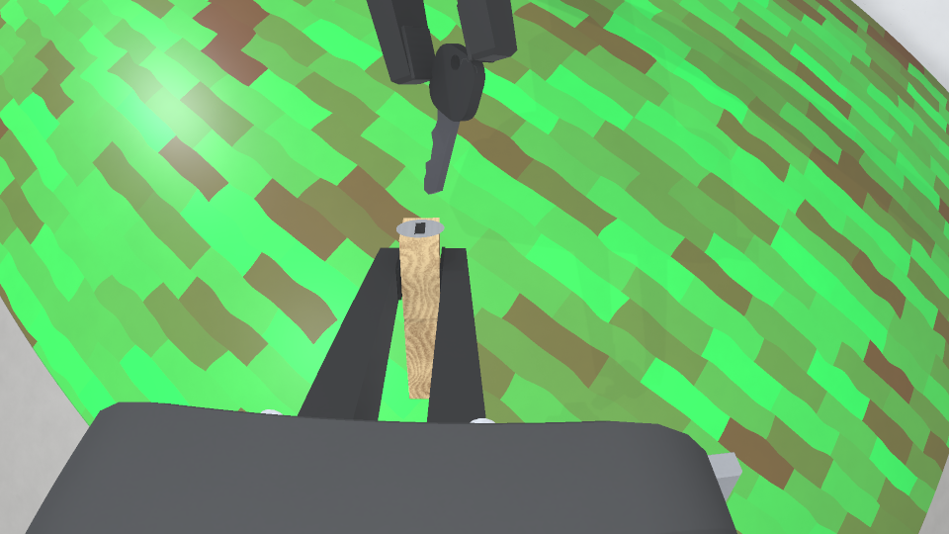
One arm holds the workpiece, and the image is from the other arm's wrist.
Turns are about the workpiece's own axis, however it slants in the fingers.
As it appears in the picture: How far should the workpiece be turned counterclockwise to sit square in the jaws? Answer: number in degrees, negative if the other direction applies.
27.1
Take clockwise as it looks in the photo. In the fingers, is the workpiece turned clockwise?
Yes
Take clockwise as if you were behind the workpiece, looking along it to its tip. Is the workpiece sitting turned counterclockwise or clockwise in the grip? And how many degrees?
27.1° clockwise
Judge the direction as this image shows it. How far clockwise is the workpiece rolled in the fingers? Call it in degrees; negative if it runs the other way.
27.1
